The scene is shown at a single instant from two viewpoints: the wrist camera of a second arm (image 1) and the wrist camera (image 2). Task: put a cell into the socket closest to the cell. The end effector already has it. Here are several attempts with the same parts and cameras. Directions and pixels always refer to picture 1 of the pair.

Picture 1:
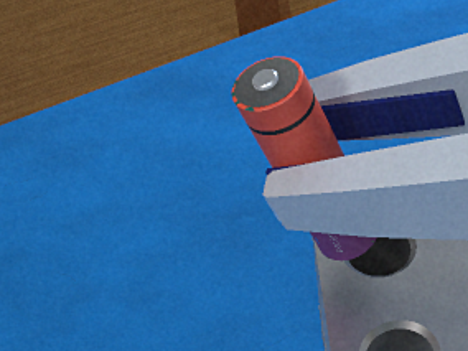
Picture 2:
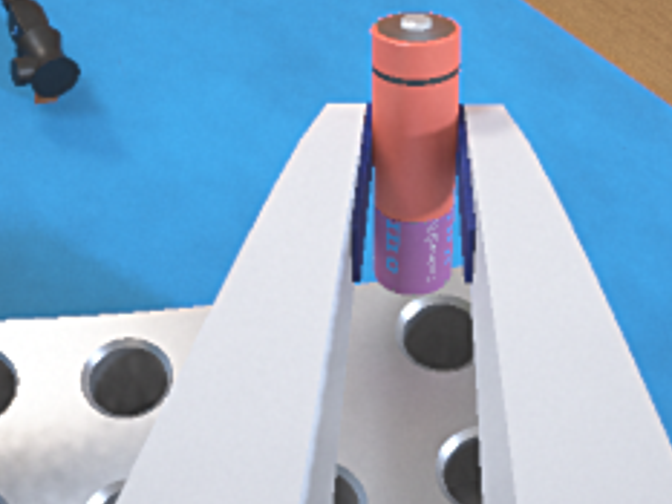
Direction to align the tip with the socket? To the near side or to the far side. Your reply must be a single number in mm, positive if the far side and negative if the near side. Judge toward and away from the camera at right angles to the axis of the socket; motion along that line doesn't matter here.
5

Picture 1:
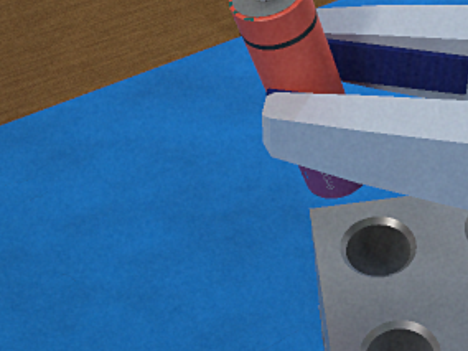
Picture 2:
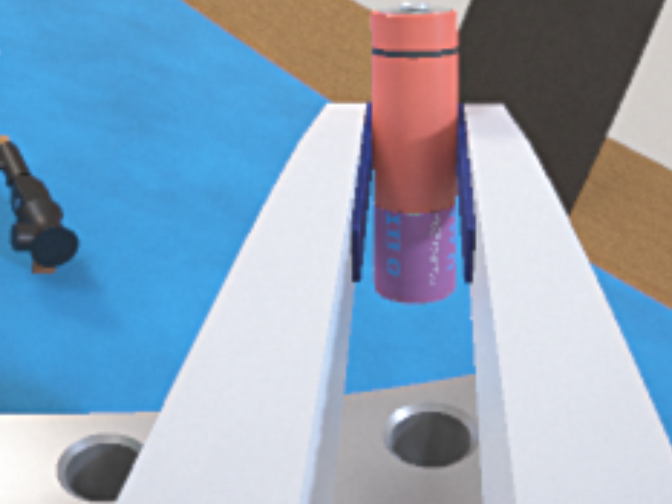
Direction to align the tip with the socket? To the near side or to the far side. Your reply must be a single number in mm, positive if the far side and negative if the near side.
2

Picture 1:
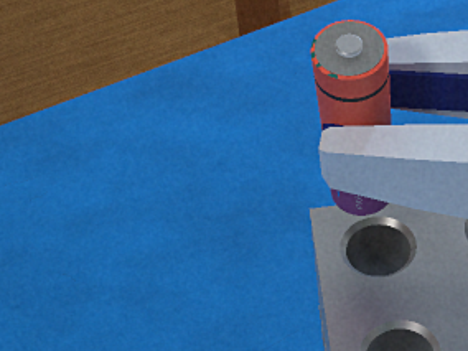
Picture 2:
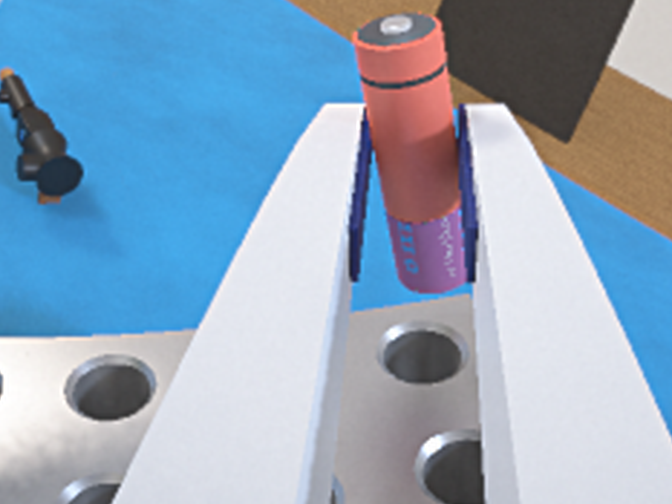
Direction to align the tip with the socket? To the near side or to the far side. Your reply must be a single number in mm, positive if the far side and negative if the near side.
-2
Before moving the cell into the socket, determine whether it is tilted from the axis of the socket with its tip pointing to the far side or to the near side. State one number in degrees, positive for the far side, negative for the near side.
8
